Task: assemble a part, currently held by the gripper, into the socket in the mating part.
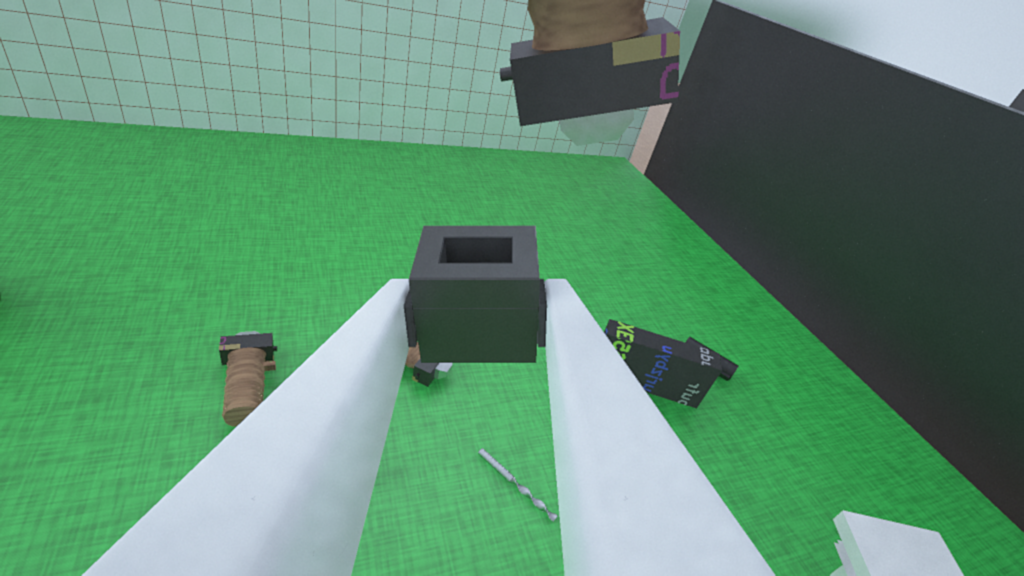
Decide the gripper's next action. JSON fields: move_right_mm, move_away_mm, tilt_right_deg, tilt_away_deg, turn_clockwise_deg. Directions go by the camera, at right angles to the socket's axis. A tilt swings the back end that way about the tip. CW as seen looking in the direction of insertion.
{"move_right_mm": -27.3, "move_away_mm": -4.8, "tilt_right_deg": 9, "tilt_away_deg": 0, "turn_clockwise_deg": -1}
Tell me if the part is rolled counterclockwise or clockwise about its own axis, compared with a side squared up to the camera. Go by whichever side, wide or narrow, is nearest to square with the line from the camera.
counterclockwise
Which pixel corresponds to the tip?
(595,138)
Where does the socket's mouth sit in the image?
(476,249)
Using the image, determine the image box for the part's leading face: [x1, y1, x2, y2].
[574, 130, 617, 145]
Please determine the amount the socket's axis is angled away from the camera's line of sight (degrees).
57 degrees
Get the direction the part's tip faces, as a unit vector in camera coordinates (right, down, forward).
[0.16, 0.79, 0.59]
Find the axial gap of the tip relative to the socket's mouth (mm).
27.0 mm
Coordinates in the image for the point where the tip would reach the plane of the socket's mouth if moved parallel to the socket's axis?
(585,241)
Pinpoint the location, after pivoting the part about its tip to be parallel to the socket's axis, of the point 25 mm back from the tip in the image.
(608,12)
